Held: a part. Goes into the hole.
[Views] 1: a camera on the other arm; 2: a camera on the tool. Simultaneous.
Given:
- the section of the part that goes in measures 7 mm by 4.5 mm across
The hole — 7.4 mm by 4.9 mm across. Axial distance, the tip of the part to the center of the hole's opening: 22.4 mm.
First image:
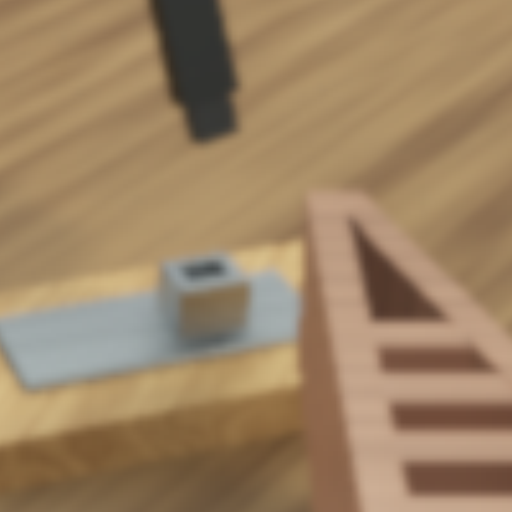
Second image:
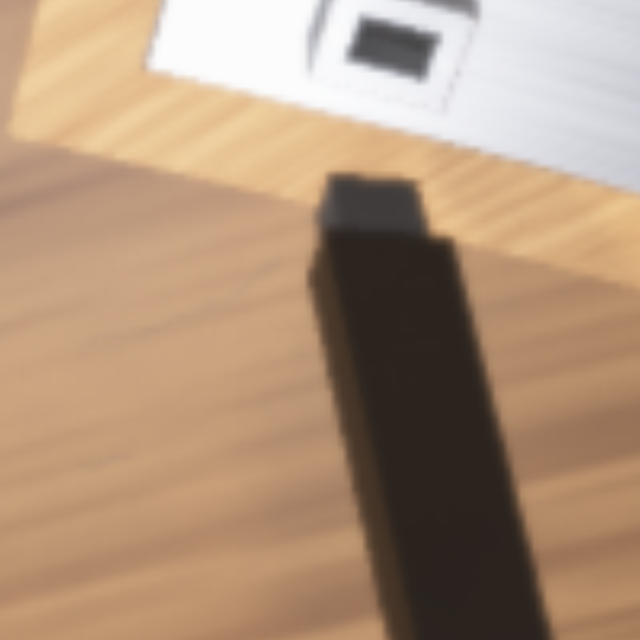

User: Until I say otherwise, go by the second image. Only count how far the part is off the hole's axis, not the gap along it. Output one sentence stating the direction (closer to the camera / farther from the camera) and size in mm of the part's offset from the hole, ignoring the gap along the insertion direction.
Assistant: The part is 2 mm farther from the camera.
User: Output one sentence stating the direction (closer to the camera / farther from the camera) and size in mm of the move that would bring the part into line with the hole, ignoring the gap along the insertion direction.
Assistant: Move it 2 mm closer to the camera.
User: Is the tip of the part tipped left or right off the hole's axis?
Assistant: Left
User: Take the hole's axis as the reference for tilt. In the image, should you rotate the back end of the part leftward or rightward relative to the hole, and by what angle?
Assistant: Leftward, 6°
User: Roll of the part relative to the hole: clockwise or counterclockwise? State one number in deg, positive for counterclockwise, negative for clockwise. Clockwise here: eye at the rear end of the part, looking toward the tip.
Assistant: +4
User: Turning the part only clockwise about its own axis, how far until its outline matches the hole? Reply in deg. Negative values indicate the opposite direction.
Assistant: +4
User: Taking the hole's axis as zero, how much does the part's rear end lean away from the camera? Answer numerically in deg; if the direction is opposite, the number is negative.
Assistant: +14
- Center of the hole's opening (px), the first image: (204, 270)
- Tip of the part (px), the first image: (214, 136)
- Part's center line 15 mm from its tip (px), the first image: (194, 46)
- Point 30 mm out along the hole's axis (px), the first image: (211, 101)
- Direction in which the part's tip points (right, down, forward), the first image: [0.23, 0.89, 0.40]
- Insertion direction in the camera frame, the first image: [-0.01, 0.86, 0.51]
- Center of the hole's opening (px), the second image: (392, 48)
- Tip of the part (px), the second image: (365, 196)
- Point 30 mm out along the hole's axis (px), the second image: (408, 218)
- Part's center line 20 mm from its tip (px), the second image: (410, 387)
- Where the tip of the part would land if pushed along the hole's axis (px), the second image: (357, 72)
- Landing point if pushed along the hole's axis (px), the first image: (209, 259)
